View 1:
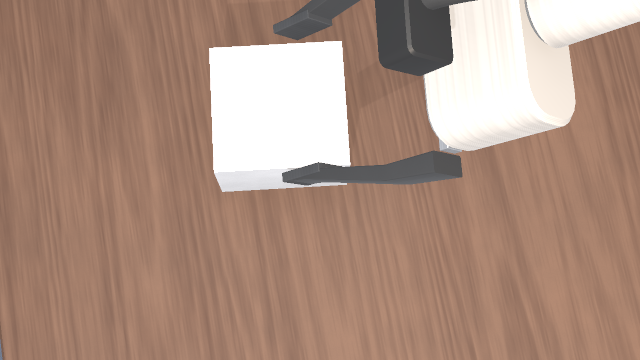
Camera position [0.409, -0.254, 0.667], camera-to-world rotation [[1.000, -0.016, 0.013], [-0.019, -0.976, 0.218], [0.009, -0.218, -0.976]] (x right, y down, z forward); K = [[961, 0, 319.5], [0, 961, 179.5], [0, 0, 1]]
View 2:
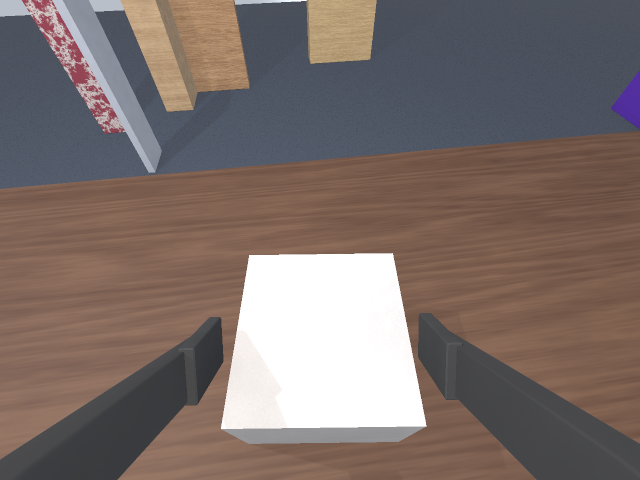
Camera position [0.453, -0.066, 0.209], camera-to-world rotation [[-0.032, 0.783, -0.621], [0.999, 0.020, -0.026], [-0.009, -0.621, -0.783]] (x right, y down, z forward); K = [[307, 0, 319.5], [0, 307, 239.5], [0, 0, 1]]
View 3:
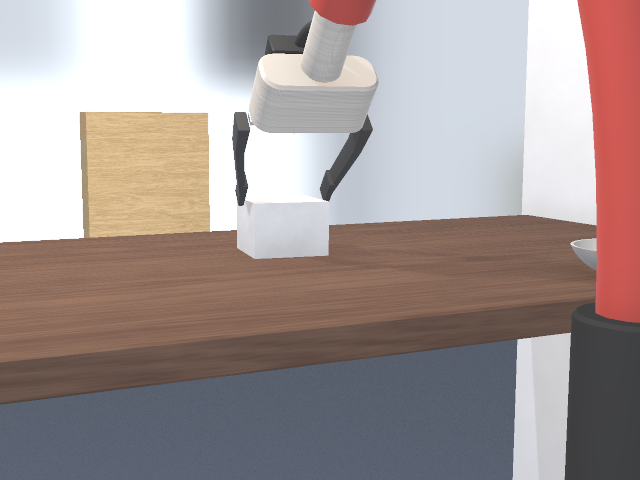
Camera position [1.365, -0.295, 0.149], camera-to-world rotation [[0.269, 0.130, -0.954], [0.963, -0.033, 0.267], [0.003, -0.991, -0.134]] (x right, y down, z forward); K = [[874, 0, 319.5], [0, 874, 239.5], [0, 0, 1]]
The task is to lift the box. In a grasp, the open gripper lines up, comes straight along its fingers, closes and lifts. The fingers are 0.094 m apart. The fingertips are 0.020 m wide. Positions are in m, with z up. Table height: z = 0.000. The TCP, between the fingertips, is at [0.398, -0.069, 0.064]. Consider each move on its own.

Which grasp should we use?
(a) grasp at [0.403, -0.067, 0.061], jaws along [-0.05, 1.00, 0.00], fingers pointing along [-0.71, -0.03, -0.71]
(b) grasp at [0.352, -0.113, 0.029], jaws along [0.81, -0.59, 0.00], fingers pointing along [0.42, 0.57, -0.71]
(a)

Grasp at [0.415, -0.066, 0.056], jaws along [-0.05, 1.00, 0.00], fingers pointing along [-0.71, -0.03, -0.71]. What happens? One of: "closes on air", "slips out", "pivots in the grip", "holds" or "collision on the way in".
holds

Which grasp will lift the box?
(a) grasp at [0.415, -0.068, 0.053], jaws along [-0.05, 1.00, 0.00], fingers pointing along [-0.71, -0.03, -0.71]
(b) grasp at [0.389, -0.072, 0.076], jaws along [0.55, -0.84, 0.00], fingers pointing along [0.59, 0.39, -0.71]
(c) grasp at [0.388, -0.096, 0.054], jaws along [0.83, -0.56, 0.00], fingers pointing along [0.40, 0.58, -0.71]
(a)

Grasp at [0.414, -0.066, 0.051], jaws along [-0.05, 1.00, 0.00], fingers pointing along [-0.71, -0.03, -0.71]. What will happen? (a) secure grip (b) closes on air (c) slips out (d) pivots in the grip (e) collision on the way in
a

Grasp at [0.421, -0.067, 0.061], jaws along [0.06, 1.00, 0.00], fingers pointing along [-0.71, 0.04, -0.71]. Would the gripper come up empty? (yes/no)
no

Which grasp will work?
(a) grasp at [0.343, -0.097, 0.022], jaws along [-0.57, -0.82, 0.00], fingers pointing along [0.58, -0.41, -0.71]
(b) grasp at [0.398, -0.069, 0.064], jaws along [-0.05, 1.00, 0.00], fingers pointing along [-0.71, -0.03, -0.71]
(b)
